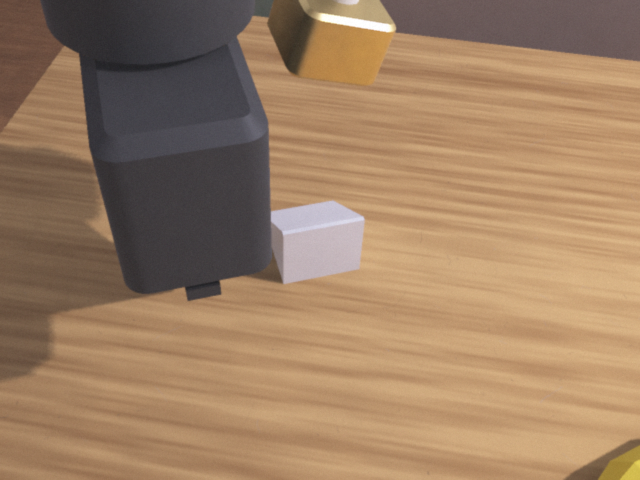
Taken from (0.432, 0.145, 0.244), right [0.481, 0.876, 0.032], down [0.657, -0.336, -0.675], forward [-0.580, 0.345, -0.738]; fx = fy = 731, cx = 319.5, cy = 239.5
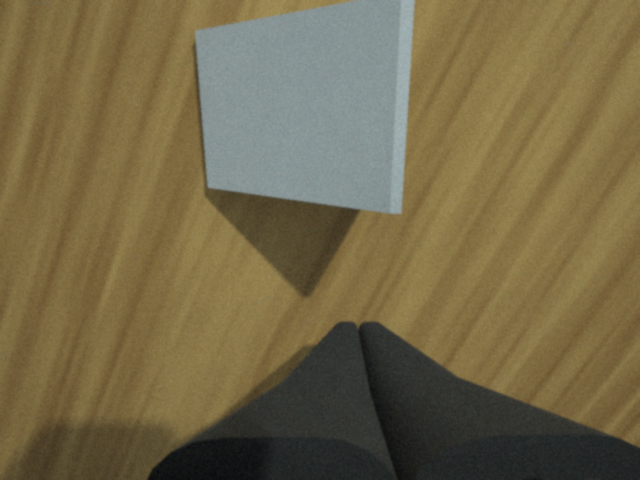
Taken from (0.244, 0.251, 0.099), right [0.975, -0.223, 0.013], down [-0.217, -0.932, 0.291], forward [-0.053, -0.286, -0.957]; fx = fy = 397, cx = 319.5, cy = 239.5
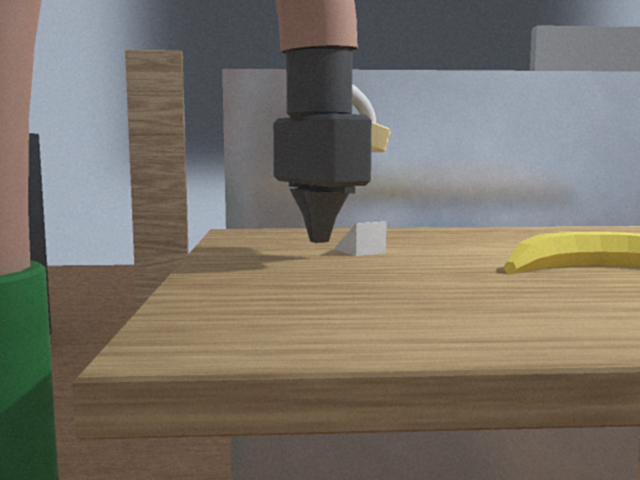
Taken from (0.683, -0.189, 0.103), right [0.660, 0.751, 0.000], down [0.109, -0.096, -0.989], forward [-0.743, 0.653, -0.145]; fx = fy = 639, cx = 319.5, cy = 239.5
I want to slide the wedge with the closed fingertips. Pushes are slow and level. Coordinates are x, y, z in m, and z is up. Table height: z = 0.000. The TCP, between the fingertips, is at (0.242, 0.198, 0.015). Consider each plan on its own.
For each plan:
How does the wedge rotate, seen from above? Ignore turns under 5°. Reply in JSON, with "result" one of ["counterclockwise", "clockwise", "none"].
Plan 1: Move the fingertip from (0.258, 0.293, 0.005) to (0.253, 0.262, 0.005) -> {"result": "clockwise"}
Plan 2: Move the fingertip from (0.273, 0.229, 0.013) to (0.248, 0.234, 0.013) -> {"result": "clockwise"}
